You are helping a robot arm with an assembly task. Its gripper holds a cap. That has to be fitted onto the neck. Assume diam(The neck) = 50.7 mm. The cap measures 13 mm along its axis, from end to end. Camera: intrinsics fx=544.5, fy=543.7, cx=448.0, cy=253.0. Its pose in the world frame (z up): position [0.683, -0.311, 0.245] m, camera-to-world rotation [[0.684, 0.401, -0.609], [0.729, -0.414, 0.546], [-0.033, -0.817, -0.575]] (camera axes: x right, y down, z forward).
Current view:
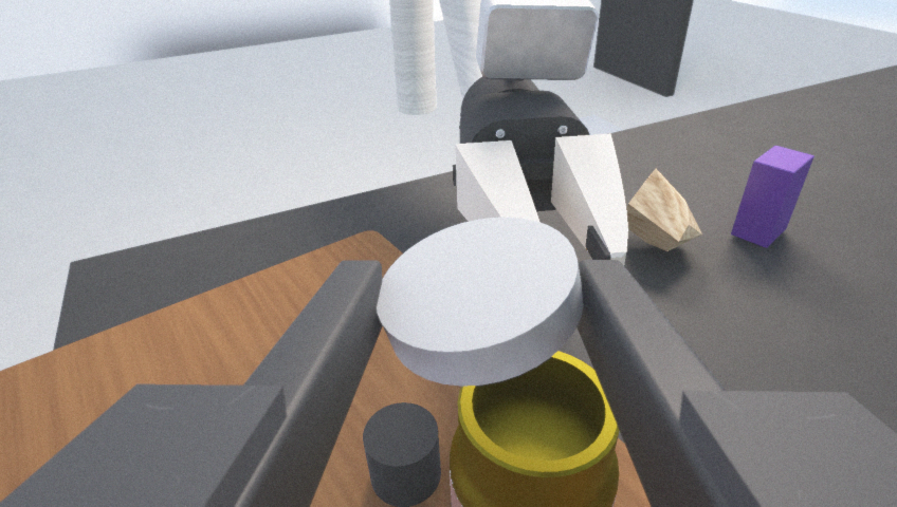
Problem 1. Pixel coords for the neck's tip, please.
(537, 402)
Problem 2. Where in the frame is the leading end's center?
(483, 308)
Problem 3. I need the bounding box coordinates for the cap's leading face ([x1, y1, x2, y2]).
[390, 249, 583, 386]
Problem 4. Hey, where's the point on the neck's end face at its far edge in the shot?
(537, 347)
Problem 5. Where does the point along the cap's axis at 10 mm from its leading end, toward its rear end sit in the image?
(475, 282)
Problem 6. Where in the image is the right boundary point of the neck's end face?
(617, 408)
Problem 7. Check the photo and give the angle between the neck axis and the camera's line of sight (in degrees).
40.0 deg
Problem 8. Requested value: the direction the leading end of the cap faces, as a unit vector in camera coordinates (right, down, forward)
[0.26, 0.79, 0.56]
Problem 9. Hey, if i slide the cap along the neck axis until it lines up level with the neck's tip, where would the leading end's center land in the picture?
(483, 391)
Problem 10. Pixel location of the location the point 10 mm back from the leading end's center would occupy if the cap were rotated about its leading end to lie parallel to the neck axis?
(483, 281)
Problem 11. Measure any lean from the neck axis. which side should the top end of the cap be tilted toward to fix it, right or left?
right
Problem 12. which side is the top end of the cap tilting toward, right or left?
left
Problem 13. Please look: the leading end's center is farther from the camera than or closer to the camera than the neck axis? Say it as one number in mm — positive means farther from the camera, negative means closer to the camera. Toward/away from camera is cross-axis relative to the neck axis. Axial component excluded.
2.7
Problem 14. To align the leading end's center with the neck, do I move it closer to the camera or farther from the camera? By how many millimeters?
closer, 2.7 mm
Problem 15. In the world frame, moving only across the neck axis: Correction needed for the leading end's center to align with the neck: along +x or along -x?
+x
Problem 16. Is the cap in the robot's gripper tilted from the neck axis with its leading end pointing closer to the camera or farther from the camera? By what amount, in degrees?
farther, 2.0 deg
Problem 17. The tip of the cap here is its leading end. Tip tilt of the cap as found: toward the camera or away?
As found, the tip is tilted 2.0° away from the camera.
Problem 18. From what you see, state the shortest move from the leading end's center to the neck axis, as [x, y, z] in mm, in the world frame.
[15.1, 9.0, 0.0]
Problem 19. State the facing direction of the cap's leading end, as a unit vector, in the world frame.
[0.15, 0.17, -0.97]
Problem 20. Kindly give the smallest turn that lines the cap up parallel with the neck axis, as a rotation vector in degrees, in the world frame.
[-10, 9, 0]
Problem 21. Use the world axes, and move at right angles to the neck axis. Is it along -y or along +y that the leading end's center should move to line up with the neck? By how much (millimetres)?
+y, 9.0 mm
